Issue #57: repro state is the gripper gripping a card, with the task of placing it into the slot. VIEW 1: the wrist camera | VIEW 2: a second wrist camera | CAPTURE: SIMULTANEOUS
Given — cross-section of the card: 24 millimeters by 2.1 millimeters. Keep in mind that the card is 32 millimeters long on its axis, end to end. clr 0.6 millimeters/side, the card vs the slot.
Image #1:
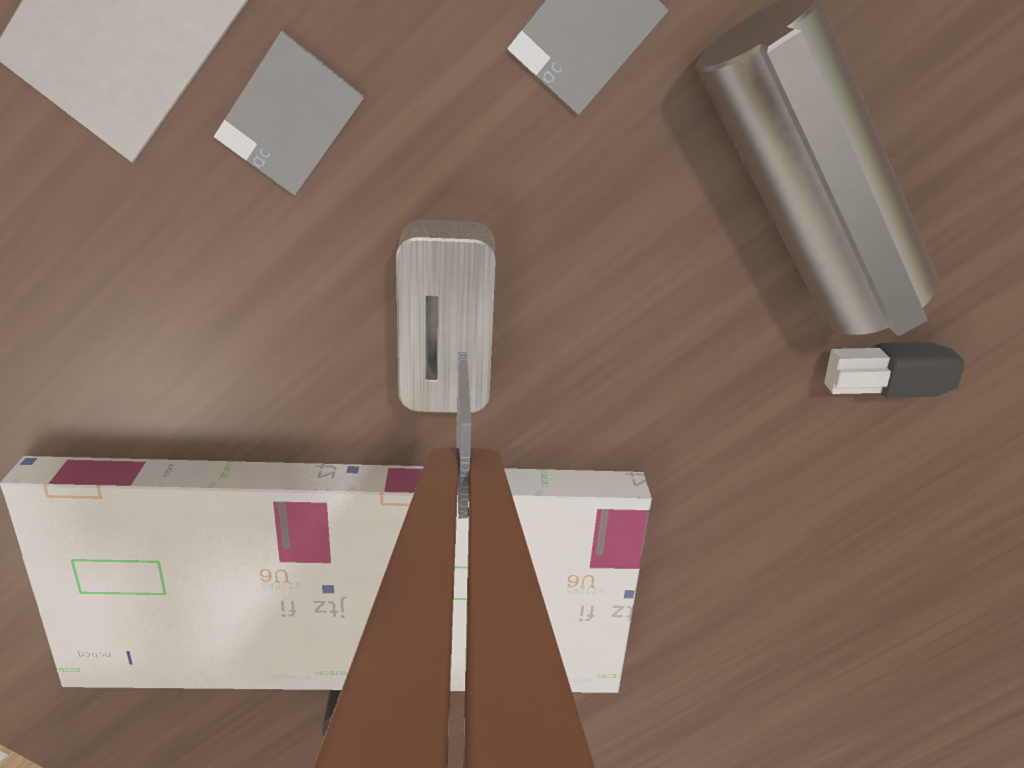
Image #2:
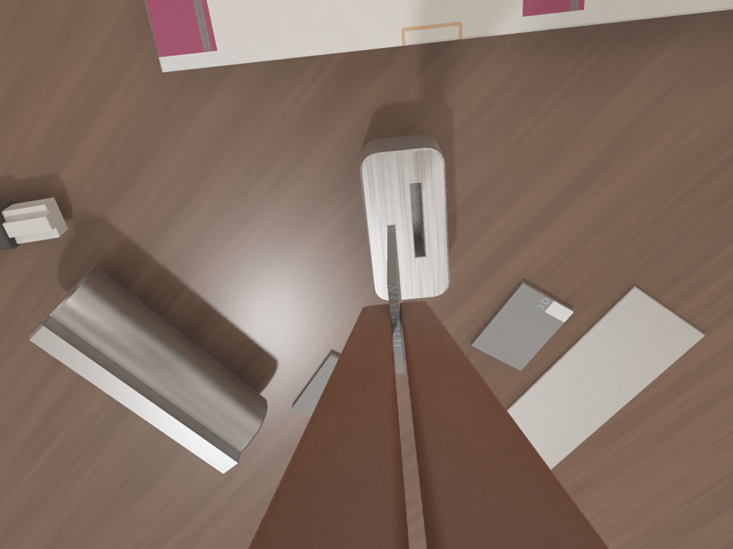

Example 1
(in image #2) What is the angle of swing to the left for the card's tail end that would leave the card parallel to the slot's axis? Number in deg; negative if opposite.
-2.2
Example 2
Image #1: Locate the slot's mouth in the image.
(431, 339)
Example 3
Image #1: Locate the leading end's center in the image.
(461, 396)
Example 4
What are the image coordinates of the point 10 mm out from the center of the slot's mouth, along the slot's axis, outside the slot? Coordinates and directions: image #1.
(429, 356)
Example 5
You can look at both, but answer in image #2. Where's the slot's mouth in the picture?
(418, 221)
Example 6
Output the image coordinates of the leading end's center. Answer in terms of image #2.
(395, 265)
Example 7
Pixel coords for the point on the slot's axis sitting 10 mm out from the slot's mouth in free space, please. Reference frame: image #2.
(420, 234)
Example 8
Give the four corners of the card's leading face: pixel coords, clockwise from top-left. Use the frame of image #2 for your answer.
(387, 224), (395, 224), (402, 303), (394, 303)
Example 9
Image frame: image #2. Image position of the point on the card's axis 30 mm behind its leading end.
(396, 325)
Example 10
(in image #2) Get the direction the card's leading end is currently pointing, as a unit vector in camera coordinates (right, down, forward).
[0.03, -0.47, 0.88]
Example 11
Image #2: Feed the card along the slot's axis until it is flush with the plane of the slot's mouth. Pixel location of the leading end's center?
(390, 222)
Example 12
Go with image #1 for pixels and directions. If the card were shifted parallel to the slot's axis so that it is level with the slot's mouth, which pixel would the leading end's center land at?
(463, 343)
